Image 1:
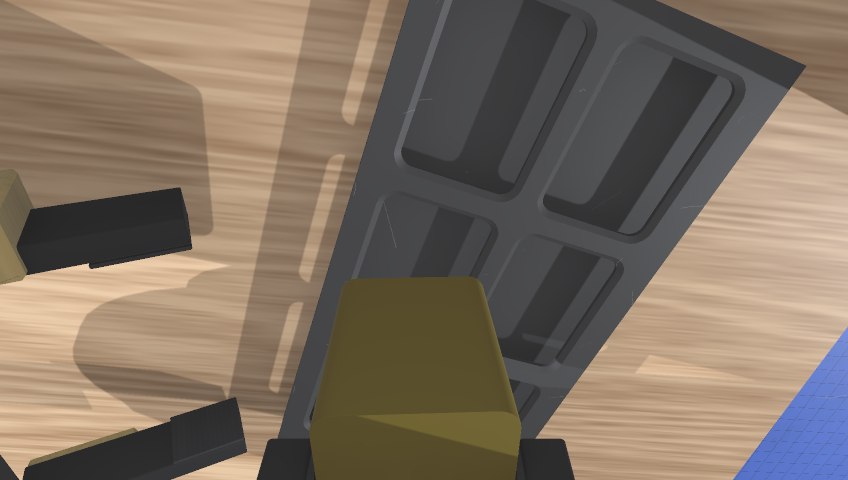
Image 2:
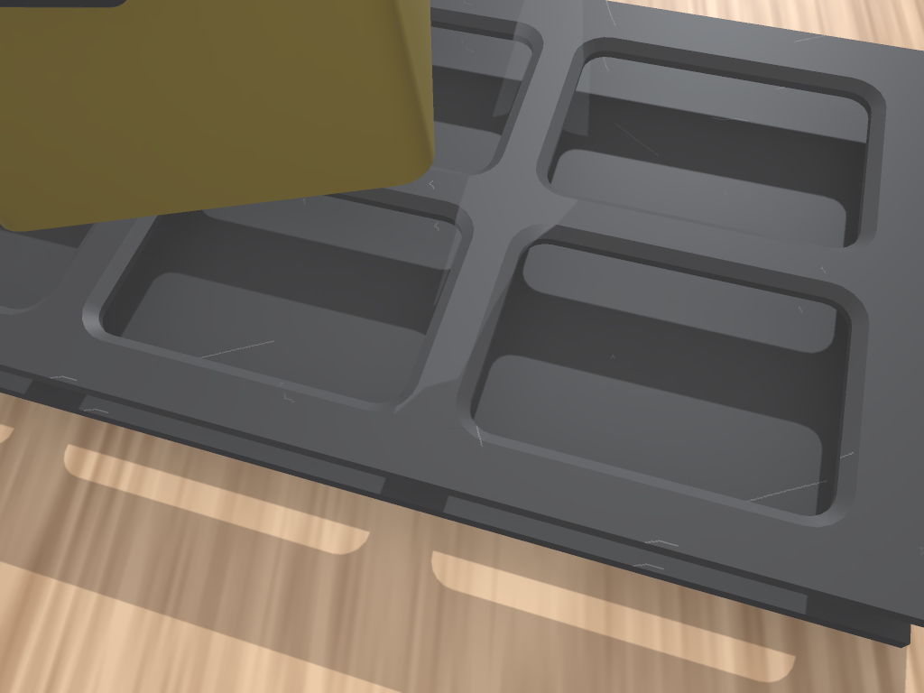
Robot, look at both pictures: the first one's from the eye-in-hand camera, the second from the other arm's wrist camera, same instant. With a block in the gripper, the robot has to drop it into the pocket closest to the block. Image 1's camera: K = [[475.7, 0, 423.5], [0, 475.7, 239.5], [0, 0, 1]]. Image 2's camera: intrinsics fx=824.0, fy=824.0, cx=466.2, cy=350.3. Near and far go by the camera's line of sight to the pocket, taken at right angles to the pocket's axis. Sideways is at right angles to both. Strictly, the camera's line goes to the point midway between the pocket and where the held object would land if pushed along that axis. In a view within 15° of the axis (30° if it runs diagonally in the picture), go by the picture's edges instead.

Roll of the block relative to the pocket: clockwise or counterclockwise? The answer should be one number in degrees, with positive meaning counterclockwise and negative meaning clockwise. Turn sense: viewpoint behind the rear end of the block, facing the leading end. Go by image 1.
+19
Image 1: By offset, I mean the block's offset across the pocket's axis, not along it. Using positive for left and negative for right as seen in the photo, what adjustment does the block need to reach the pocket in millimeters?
-0.7 mm
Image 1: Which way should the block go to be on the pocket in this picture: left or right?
right
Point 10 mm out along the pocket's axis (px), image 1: x=415, y=293
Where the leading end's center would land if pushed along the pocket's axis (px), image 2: x=292, y=271
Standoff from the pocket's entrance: 37.4 mm
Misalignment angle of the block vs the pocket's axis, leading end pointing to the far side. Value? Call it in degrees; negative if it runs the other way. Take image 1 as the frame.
+5
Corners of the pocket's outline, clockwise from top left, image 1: x=386, y=192, x=496, y=226, x=439, y=343, x=343, y=319
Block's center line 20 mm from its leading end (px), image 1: x=414, y=415
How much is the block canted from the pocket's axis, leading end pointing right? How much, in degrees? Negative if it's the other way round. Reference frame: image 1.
-1
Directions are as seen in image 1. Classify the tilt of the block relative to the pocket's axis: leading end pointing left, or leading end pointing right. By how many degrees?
1° left
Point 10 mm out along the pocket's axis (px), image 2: x=266, y=230
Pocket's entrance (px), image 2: x=281, y=268
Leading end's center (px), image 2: x=224, y=97
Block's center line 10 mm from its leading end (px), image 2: x=191, y=29
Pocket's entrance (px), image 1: x=415, y=275
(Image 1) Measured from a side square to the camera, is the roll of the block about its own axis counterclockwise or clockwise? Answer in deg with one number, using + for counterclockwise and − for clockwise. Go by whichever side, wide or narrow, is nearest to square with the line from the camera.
0
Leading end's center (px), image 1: x=413, y=359
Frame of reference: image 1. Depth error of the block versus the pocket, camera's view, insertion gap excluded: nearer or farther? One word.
farther
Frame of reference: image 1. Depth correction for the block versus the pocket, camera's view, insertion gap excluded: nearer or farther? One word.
nearer
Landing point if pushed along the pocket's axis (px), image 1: x=413, y=279
